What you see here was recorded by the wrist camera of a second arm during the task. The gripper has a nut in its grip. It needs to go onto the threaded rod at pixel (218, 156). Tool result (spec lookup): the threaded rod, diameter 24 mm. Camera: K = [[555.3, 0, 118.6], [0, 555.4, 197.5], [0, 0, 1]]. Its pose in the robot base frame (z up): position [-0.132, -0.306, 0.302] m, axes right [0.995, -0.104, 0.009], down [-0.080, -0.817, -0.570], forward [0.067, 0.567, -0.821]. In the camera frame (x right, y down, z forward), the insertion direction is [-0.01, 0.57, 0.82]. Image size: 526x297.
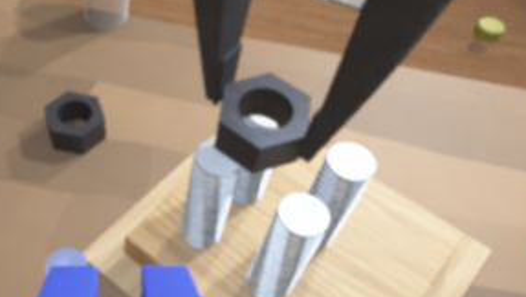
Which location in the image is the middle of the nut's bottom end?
(256, 136)
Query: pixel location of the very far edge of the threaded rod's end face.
(223, 140)
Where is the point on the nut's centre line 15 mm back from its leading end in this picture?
(263, 116)
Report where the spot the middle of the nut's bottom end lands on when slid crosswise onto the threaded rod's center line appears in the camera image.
(221, 145)
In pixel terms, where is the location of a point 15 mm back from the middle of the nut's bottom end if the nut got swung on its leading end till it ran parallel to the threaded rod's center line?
(264, 114)
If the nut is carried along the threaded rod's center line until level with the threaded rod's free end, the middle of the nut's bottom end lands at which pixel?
(253, 147)
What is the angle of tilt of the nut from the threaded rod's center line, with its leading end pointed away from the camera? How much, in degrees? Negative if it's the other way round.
4
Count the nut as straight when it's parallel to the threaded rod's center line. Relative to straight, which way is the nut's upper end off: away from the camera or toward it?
Its upper end is off toward the camera.
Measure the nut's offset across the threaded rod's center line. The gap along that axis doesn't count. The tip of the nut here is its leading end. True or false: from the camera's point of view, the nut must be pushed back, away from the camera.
False
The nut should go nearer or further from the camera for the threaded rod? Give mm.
Nearer, 11.0 mm.
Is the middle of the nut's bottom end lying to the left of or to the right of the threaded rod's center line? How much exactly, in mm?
14.8 mm right
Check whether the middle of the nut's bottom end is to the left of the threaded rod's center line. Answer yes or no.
no
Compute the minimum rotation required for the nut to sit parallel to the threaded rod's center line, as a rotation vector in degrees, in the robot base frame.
[-4, 2, 0]
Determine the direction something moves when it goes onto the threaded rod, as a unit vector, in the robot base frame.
[0.00, 0.00, -1.00]
